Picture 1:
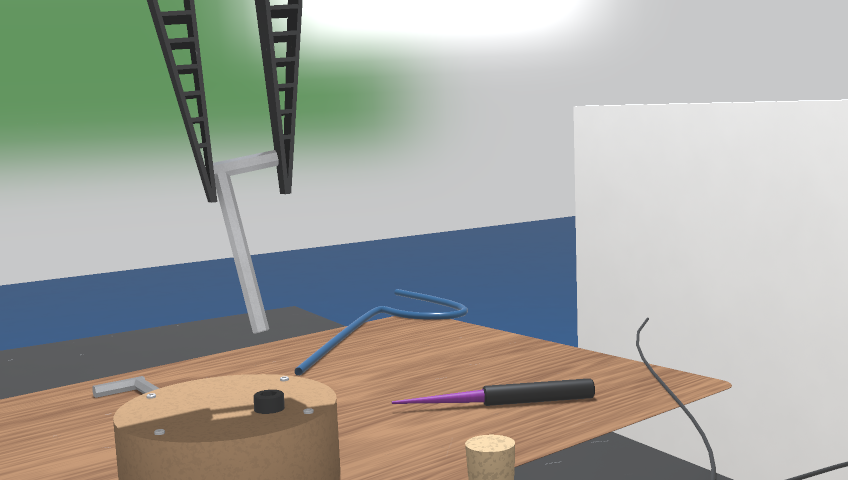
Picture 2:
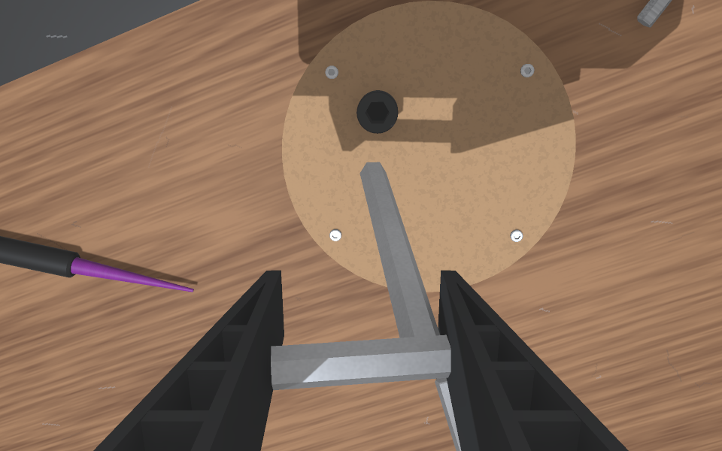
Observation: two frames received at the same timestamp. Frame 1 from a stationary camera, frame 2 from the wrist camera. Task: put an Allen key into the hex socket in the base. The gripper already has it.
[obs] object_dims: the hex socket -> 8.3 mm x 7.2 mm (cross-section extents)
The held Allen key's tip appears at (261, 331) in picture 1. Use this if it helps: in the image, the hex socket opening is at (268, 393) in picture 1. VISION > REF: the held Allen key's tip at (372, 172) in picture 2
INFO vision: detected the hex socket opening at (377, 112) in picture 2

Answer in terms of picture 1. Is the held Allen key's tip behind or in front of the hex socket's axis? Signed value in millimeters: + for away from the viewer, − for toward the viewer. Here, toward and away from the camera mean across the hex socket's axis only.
15

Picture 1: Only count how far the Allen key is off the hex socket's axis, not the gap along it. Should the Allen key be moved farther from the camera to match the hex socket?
No

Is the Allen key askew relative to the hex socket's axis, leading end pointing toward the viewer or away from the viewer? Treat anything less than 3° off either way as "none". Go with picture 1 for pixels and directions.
Toward

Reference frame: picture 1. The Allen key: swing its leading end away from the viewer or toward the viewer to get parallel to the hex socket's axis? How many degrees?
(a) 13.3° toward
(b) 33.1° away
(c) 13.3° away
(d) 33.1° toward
c

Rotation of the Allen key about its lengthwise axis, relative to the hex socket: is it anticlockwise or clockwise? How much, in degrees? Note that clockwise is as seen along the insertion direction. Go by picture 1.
Clockwise, 0.7°

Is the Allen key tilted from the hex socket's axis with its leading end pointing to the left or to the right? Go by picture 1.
Right

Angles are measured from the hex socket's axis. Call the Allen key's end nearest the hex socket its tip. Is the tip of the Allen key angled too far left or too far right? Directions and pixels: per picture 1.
Too far right
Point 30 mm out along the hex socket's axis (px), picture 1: (264, 331)
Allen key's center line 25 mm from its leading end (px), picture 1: (248, 281)
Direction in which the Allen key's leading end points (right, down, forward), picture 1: [0.26, 0.96, -0.05]
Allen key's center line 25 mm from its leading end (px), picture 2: (384, 212)
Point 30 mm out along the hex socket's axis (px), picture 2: (375, 122)
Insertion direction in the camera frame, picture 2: [0.05, -0.27, 0.96]
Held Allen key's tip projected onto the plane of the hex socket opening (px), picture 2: (374, 157)
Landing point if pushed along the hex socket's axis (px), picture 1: (264, 384)

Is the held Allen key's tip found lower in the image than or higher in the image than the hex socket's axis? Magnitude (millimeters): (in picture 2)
Lower, 15 mm

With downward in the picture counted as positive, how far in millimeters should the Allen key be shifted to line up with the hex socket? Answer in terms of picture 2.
-15 mm
